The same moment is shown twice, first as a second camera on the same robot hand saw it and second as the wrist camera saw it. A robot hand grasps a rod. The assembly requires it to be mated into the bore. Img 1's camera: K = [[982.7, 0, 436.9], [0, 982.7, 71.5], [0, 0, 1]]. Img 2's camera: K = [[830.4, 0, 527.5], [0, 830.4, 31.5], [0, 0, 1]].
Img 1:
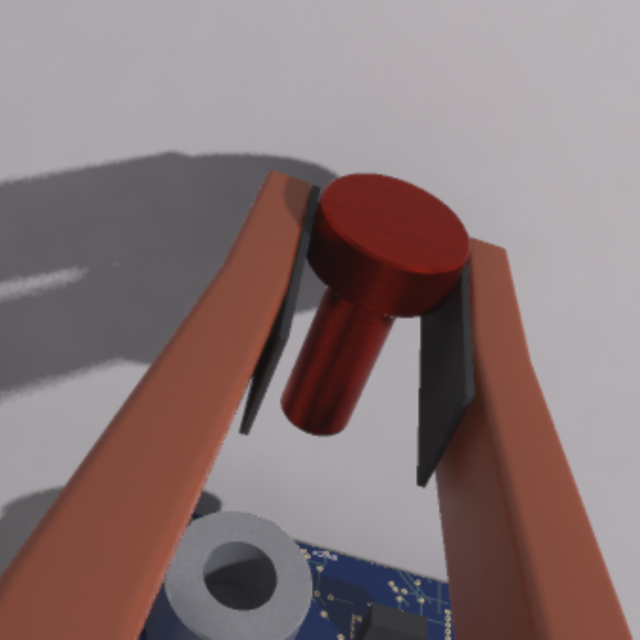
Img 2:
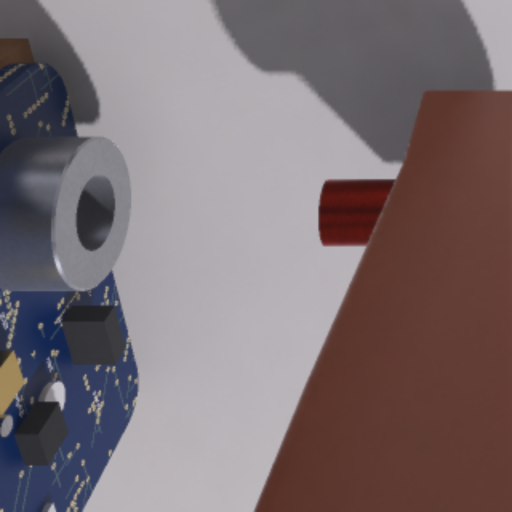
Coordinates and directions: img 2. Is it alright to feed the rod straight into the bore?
Yes. It's lined up and straight, so push it straight in.
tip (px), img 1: x=315, y=407
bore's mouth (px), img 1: x=240, y=574
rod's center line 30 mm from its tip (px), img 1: x=379, y=261
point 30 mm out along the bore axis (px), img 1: x=293, y=455
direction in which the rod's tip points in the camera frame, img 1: [-0.36, 0.85, 0.38]
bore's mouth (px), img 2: x=96, y=212
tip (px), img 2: x=326, y=212
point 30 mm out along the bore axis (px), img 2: x=264, y=212
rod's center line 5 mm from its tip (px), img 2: x=354, y=212
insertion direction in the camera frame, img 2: [-1.00, 0.00, 0.00]
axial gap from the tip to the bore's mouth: 41.1 mm
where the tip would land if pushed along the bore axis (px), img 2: x=96, y=212
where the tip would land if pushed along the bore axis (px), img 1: x=240, y=575
